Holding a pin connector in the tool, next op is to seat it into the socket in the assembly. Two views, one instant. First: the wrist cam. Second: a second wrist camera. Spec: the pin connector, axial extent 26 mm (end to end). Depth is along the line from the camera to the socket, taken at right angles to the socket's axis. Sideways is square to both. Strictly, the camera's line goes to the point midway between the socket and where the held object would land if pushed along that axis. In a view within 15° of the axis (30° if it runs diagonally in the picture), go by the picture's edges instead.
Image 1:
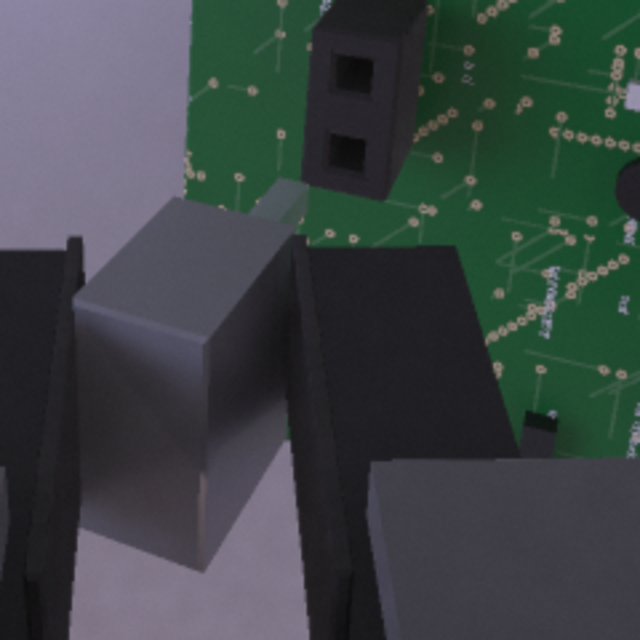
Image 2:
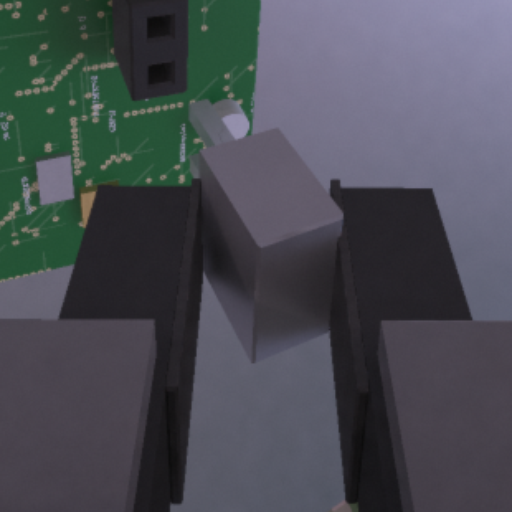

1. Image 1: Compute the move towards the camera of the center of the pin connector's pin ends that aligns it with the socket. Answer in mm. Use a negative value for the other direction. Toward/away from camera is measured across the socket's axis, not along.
1.0
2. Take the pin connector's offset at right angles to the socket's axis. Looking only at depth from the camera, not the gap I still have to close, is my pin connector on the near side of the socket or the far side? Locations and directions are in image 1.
It's on the far side.
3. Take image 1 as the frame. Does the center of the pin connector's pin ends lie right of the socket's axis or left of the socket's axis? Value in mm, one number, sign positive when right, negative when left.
1.1
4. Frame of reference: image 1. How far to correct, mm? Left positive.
1.1 mm
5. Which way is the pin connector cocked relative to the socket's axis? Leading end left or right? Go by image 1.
right
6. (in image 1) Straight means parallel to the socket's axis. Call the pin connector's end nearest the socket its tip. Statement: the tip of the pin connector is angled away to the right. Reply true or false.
true
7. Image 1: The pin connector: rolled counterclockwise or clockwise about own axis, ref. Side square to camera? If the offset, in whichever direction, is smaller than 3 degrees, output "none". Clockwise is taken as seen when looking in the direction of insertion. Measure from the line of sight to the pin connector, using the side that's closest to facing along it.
counterclockwise
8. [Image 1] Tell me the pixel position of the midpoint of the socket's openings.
[349, 116]
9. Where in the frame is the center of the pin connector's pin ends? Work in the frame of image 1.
[291, 240]
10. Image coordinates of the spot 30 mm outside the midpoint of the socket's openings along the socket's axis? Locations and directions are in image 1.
[246, 287]
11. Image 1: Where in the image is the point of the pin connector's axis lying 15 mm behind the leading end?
[210, 345]
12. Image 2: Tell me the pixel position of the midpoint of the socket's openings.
[160, 52]
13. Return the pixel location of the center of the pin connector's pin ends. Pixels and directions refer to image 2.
[198, 135]
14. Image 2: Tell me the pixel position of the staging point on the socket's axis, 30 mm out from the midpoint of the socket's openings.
[228, 194]
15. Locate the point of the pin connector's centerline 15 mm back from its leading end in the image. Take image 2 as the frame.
[251, 219]
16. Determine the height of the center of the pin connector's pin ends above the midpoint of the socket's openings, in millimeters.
20.6
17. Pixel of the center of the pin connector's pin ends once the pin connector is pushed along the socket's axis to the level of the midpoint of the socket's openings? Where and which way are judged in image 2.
[155, 45]
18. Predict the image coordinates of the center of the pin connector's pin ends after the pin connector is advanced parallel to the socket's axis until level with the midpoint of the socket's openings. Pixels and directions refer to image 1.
[354, 130]
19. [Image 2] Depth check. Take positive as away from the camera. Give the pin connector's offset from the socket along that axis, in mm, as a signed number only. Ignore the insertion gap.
-1.5
